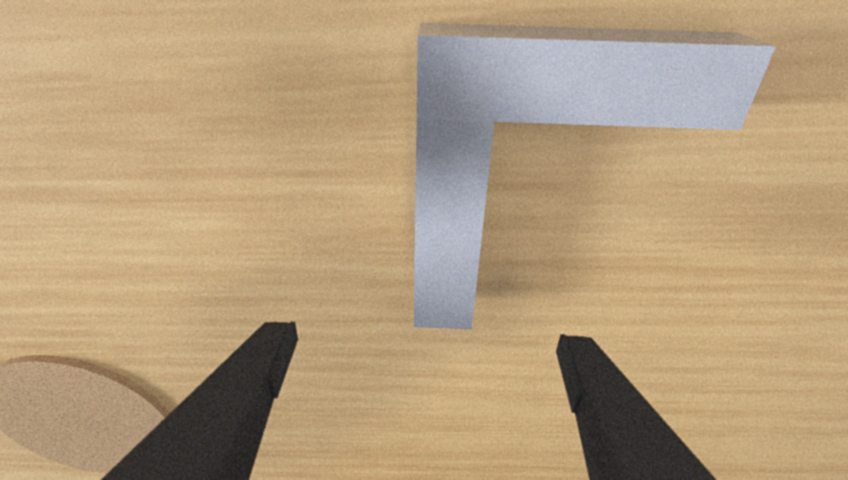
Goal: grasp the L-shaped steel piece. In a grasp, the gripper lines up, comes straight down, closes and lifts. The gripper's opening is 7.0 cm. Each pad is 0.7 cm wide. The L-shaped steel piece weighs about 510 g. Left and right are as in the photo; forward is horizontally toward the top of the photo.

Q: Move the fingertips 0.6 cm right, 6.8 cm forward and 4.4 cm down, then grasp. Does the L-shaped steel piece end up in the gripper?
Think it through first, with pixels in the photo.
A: Open fingertips: (324, 25) and (589, 35)
Their height above the table: 1.0 cm
Way in: a finger hits the L-shaped steel piece at (595, 55).
Answer: No

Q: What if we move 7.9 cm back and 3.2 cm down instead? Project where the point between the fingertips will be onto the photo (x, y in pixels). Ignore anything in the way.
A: (428, 414)

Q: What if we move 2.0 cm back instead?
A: (426, 384)

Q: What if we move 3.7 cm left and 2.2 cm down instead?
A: (308, 280)
